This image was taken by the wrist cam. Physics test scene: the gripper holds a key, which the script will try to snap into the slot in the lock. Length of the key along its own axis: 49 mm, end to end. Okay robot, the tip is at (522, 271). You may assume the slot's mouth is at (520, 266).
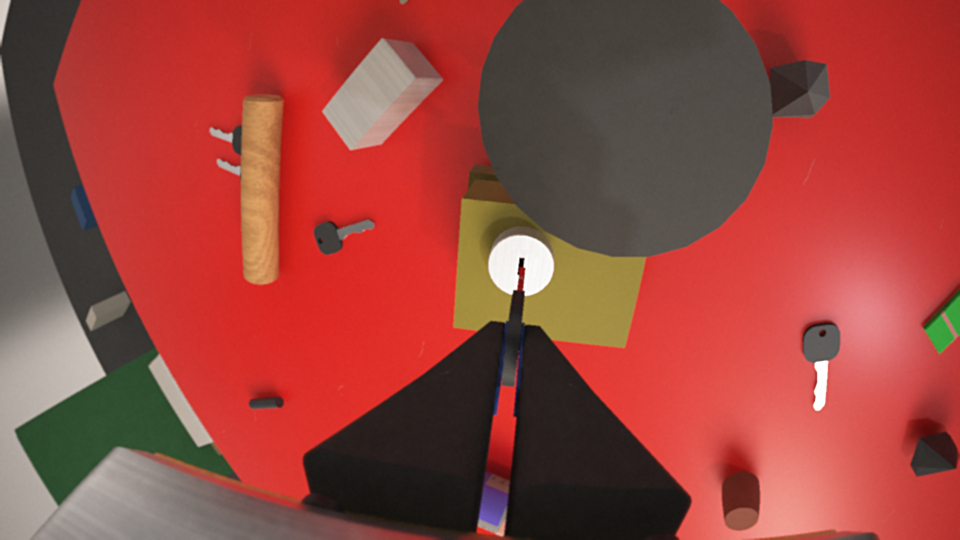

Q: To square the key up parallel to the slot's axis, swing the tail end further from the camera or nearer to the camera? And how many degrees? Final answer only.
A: nearer, 0.7 deg
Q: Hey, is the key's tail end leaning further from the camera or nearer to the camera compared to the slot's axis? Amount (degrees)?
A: further, 0.7 deg
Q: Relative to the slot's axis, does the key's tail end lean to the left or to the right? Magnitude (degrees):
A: left, 0.4 deg
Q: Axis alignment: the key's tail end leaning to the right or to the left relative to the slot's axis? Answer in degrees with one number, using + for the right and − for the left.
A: -0.4
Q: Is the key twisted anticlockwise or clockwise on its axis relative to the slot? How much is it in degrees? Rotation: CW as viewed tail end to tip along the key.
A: anticlockwise, 1.2 deg
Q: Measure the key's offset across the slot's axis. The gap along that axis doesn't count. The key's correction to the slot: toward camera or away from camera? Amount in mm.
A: Away from camera, 9.1 mm.
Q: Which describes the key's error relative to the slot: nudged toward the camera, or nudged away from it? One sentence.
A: It's nudged toward the camera.
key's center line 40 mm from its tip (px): (513, 340)
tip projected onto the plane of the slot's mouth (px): (525, 243)
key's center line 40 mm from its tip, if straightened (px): (515, 338)
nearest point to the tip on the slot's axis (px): (517, 297)
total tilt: 0.8 deg
